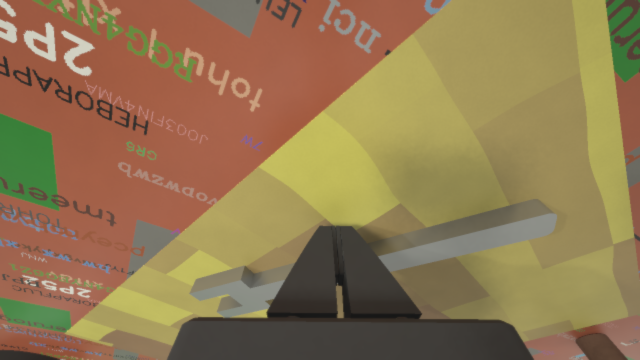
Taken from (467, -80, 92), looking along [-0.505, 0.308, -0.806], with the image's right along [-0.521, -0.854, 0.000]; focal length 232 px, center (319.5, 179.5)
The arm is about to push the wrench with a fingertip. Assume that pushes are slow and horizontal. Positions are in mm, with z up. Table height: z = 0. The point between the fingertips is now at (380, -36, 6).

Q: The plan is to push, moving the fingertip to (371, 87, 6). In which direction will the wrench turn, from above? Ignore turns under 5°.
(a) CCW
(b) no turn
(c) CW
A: a

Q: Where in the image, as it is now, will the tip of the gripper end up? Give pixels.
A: (193, 297)

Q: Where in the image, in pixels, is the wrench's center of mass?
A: (335, 268)

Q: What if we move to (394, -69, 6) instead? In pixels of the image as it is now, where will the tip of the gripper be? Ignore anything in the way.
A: (382, 189)
